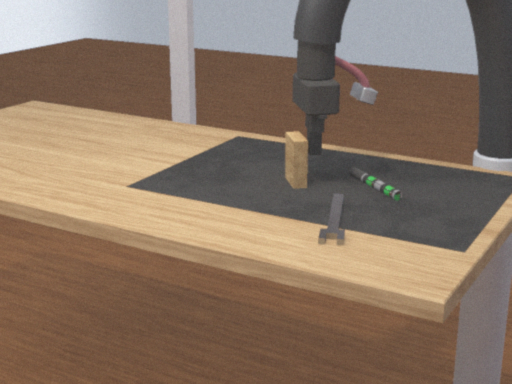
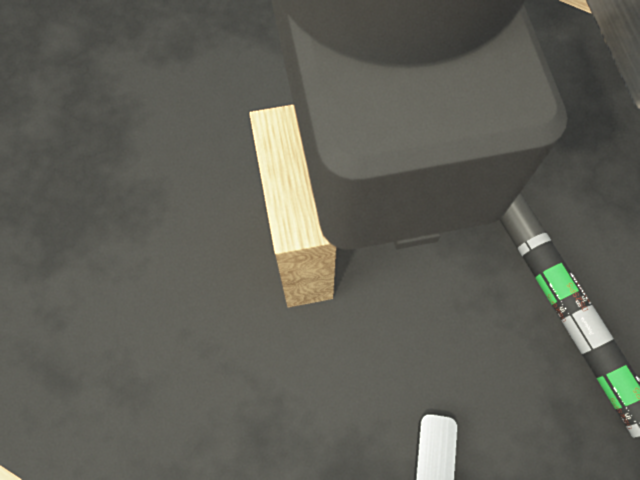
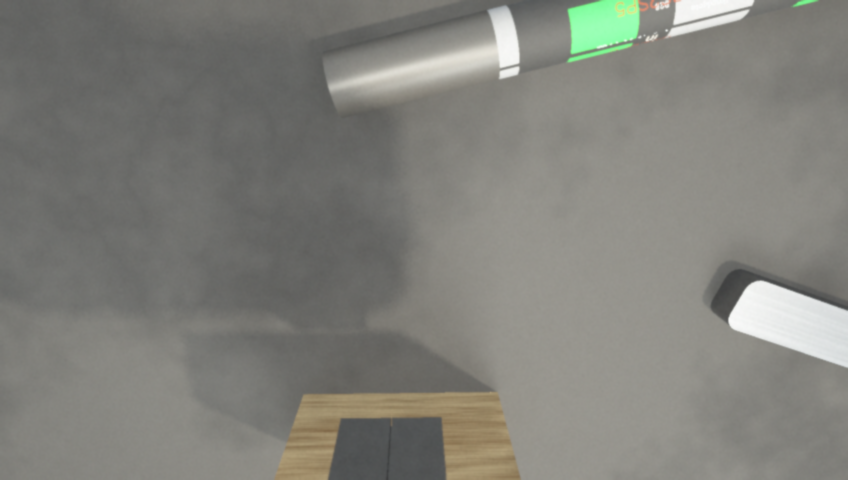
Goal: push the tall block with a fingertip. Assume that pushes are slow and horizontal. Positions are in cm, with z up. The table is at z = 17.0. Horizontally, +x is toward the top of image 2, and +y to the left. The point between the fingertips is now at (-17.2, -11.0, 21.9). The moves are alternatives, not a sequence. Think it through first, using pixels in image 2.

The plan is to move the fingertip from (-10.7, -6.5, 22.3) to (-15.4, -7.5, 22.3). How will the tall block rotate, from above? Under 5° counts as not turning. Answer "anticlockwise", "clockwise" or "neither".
Center of mass: (295, 215)
Path: (267, 69) to (284, 155)
The line of the push goes through the center of mass.
That leaves almost no lever to turn it.
Answer: neither

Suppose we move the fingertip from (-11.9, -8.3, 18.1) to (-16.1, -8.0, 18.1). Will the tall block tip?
Center of mass: (295, 215)
Path: (306, 135) to (300, 207)
The push is 1.1 cm up, and the edge of the base is 3.3 cm past the center of mass.
Tipping takes table friction over about 3.0, and most tables have less.
Answer: No.
